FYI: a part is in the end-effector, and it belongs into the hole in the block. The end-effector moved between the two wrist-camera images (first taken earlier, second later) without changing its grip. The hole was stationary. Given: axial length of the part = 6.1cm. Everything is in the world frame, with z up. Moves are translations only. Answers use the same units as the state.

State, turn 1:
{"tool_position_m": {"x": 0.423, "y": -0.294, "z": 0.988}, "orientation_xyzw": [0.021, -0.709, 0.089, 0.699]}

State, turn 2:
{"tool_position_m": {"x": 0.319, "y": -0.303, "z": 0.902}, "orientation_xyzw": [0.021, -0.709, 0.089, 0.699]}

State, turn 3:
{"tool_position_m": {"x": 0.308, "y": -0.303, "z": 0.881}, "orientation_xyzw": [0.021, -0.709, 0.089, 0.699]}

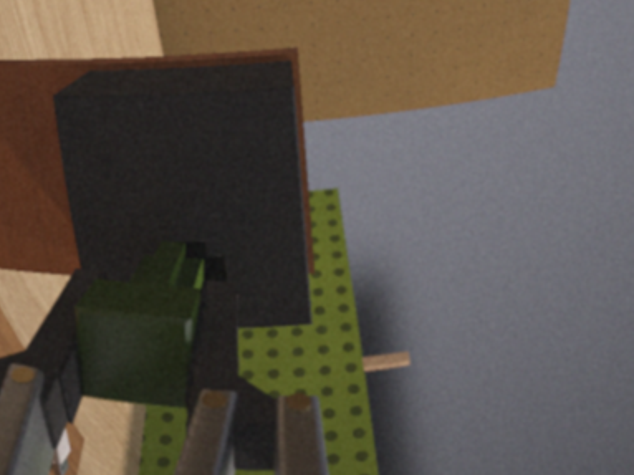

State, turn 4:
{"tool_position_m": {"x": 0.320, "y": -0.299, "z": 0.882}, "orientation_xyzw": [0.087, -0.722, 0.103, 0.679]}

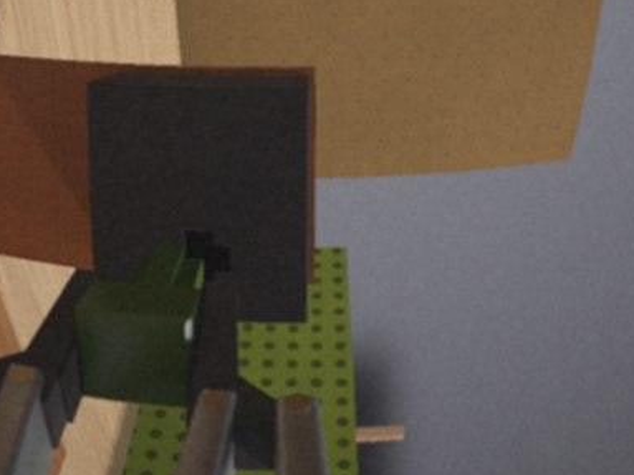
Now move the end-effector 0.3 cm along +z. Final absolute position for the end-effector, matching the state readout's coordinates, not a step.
{"x": 0.320, "y": -0.299, "z": 0.885}
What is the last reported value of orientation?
[0.087, -0.722, 0.103, 0.679]
